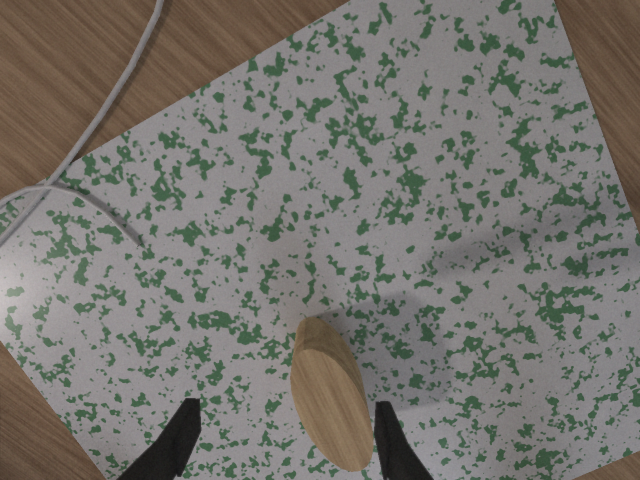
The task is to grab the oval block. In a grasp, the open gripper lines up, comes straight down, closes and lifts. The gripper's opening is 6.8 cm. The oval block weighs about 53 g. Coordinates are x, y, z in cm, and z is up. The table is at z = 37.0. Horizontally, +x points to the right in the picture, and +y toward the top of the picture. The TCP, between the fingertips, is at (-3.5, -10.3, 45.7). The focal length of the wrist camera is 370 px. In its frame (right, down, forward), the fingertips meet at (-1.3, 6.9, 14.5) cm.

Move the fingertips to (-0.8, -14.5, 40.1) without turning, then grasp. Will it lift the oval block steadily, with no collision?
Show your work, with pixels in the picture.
Open fingertips: (286, 414) and (407, 416)
Their height above the table: 3.1 cm
Way in: clear.
The fingers overlap it by 1.0 cm from their tips.
Width at the pads: 4.0 cm
Once gripped, the pads press on it about 5° from head-on.
Weight: about 53 g
Center of mass: (331, 389), 0.9 cm horizontally from the middle of where it's gripped
The pads can hold that.
Answer: Yes

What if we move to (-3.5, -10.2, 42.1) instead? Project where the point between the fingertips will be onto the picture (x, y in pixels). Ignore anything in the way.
(293, 364)

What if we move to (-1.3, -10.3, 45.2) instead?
(345, 407)
